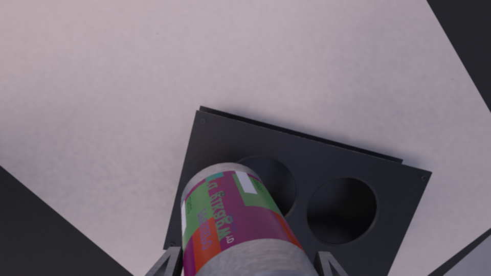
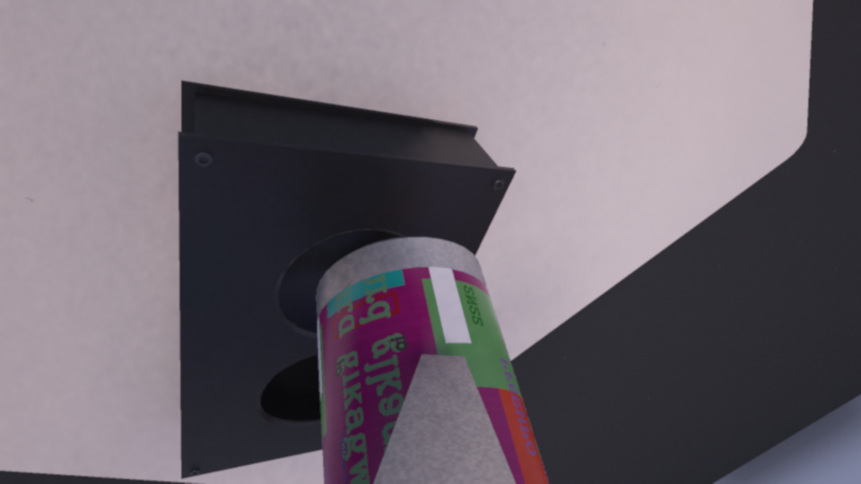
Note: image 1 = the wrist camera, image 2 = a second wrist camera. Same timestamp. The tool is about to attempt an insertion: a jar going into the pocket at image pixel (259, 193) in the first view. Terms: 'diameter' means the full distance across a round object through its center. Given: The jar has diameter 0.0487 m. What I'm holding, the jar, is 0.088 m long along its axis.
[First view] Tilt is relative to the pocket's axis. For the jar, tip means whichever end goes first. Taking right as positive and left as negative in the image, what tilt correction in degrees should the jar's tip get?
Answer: 8°

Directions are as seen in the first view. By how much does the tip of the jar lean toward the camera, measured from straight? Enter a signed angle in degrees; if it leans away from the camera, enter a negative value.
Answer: 11°

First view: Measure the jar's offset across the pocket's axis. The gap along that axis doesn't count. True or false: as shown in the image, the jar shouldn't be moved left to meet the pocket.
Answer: True

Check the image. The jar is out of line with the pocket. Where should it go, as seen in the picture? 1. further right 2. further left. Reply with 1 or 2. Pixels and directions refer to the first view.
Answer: 1

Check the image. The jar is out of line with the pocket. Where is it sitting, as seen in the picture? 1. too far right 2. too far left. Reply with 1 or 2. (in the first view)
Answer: 2

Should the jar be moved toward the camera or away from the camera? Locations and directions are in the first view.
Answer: away from the camera
